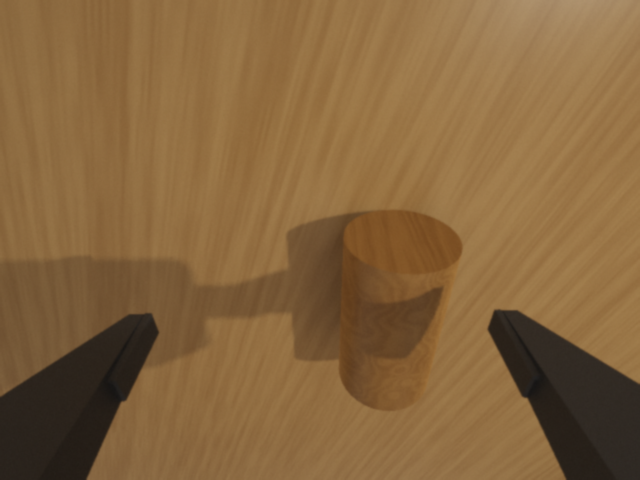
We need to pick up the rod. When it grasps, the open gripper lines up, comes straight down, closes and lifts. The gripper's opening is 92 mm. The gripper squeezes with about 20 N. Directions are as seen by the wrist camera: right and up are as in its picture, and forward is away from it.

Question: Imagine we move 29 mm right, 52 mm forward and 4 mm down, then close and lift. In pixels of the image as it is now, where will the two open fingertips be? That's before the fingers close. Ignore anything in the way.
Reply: (282, 304) and (501, 301)

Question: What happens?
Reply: It's held firmly, and lifts cleanly.

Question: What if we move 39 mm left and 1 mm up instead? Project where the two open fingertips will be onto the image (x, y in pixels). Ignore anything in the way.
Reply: (15, 318) and (348, 315)

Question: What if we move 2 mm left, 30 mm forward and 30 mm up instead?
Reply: (190, 220) and (445, 217)
